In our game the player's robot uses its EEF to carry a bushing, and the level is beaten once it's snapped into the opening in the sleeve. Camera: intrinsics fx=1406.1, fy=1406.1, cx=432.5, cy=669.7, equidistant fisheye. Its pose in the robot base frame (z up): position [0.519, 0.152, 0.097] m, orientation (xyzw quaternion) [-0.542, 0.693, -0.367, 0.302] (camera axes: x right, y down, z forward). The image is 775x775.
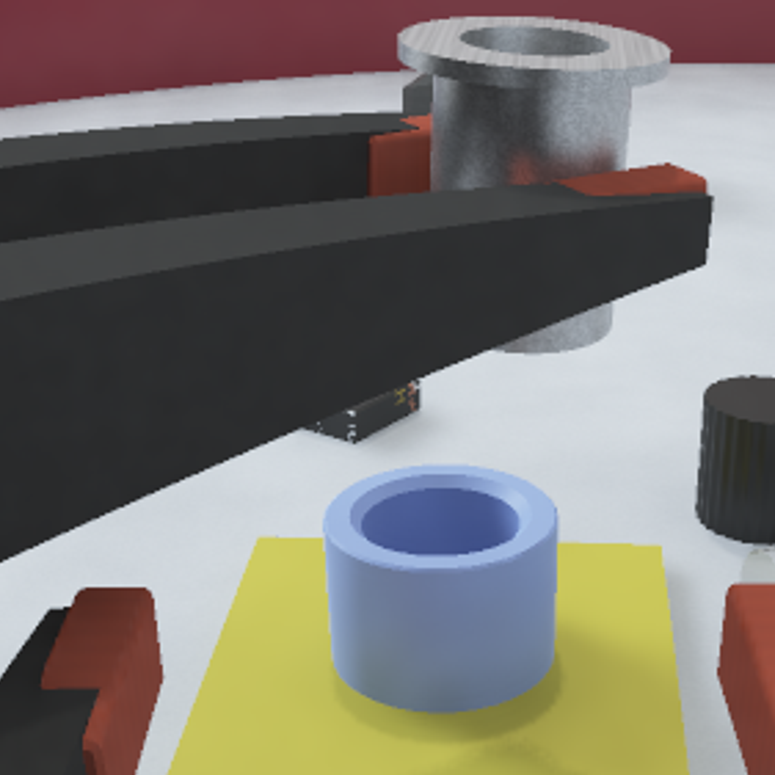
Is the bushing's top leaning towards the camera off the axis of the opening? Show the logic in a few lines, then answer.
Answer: Bottom at (519, 316)
30 mm back along its center line: (534, 46)
If it were straight, that would be at (519, 43)
The difference has a component of 2.6 px towards the camera
At about 1.37 px/mm, that's 2.6 / 1.37 = 1.9 mm
Its top leans asin(1.9 / 30) = 4° that way, so its bottom points away from the camera
Answer: Yes
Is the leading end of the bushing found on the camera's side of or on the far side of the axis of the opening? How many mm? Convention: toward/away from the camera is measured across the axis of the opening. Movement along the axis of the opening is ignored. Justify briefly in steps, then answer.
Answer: Bottom at (519, 316), opening at (440, 512)
Gap along the axis ≈ 33.8 mm
Pushed straight in, it lands at (517, 585)
Its miss has a component of 72.9 px towards the camera
Scale that way ≈ 3.78 px/mm
Offset = 72.9 / 3.78 = 19.3 mm
Answer: 19.3 mm to the camera's side
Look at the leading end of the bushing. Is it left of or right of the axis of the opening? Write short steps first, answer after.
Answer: Bottom at (519, 316), opening at (440, 512)
Gap along the axis ≈ 33.8 mm
Pushed straight in, it lands at (517, 585)
Its miss has a component of 76.2 px right
Scale that way ≈ 7.97 px/mm
Offset = 76.2 / 7.97 = 9.6 mm
Answer: Right
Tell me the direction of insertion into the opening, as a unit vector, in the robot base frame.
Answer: [0.00, 0.00, -1.00]
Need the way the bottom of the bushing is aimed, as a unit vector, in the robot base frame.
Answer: [0.07, 0.03, -1.00]
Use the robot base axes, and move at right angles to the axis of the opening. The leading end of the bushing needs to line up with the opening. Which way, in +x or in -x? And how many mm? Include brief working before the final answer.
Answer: Move right ≈ -9.6 mm, along [-0.25, -0.97, 0.00]
Move away from the camera ≈ 19.3 mm, along [0.97, -0.25, 0.00]
x: -9.6 × -0.25 + 19.3 × 0.97 = 21.1 mm
Answer: 21.1 mm +x
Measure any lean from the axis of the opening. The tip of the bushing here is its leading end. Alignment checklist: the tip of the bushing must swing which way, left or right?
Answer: right
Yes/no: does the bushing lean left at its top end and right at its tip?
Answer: no
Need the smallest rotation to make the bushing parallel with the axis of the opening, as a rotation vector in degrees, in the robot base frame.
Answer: [-2, 4, 0]
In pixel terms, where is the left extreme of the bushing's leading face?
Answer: (426, 312)
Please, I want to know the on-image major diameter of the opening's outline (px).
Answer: 159
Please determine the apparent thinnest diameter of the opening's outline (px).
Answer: 72
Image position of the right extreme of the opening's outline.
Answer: (520, 512)
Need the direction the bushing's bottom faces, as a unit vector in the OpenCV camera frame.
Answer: [-0.03, 0.80, 0.60]
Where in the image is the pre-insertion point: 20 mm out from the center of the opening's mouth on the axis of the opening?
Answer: (437, 370)
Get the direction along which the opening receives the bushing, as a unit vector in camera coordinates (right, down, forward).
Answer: [0.02, 0.84, 0.55]
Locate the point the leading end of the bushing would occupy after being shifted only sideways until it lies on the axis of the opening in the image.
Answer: (435, 265)
